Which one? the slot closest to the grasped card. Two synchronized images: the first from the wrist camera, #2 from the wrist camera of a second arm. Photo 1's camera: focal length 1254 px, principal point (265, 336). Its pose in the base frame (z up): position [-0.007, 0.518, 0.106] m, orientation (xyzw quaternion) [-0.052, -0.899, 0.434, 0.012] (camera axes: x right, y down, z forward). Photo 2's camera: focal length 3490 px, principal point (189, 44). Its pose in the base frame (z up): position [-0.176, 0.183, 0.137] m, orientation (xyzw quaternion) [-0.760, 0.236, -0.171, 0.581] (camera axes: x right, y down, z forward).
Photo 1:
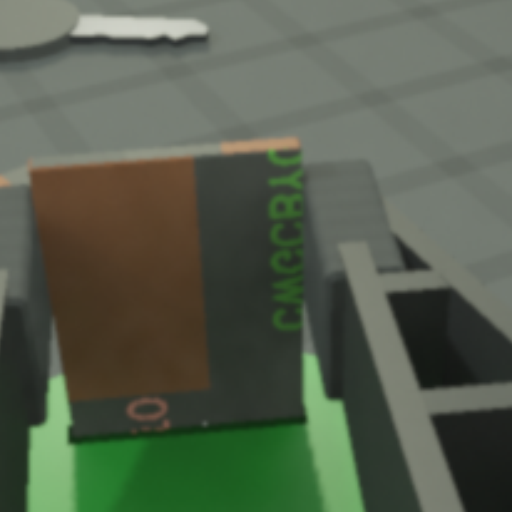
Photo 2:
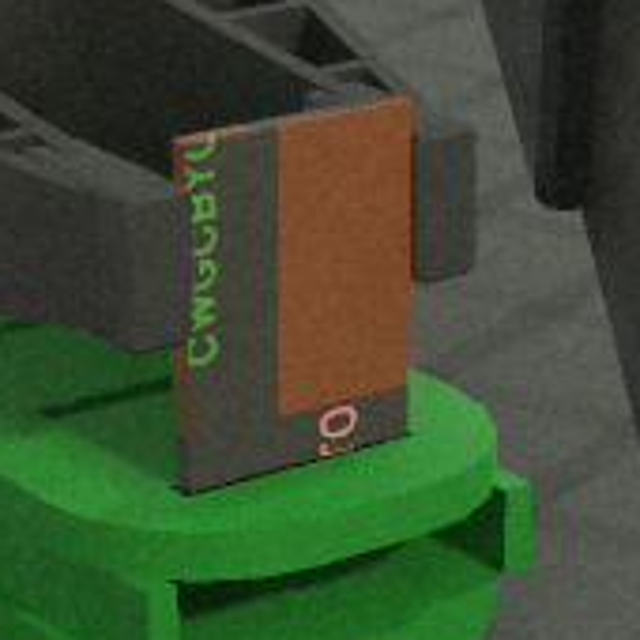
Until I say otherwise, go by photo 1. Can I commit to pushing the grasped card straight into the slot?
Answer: Yes. It's lined up and straight, so push it straight in.
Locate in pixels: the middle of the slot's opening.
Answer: (187, 424)
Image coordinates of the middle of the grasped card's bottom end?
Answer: (188, 420)
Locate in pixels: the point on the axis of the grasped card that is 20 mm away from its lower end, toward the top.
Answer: (175, 263)
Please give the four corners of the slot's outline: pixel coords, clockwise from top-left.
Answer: (67, 424), (305, 403), (309, 424), (66, 445)
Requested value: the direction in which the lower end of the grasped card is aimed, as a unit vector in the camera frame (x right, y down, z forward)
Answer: [0.03, 0.78, 0.62]
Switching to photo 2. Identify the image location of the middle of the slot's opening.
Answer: (293, 460)
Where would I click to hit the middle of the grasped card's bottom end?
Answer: (294, 459)
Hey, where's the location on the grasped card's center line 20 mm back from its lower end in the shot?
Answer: (294, 247)
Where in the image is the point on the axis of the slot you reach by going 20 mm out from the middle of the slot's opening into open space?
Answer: (292, 248)
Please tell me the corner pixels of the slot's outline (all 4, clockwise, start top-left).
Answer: (167, 486), (394, 424), (415, 434), (187, 497)
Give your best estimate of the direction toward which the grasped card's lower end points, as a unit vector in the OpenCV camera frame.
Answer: [0.01, 0.96, 0.26]
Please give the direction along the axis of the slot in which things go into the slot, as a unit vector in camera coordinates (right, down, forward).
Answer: [0.01, 0.96, 0.27]
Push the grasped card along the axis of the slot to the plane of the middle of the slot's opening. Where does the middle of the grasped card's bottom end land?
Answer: (294, 461)
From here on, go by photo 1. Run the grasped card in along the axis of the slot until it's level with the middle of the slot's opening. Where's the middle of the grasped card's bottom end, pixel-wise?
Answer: (189, 421)
